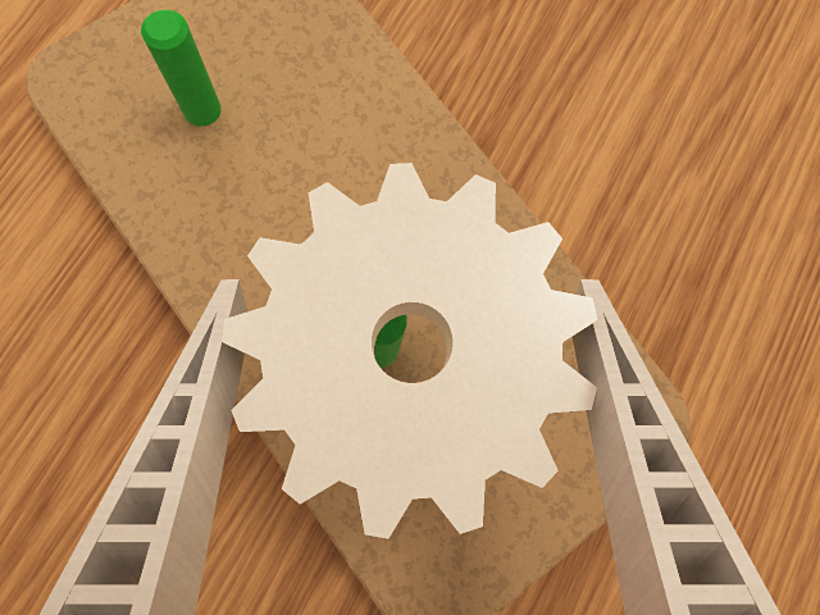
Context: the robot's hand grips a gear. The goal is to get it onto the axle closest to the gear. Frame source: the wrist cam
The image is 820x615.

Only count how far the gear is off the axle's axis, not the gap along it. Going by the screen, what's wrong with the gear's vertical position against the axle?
It's low
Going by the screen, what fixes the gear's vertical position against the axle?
Bring it higher
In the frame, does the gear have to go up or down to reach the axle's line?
It has to go up in the frame.
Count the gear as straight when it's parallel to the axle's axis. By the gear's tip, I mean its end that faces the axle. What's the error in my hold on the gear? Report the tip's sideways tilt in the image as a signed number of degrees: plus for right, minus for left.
3°
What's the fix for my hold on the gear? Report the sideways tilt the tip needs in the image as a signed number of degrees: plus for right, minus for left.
-3°
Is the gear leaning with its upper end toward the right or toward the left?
Its upper end is leaning toward the left.
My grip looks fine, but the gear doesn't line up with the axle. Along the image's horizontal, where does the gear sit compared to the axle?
To the right of it.
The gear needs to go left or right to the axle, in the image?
Left
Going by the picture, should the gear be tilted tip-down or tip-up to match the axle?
tip-down
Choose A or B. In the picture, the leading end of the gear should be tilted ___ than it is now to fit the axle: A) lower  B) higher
A
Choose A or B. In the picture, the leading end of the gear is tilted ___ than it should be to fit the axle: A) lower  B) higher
B
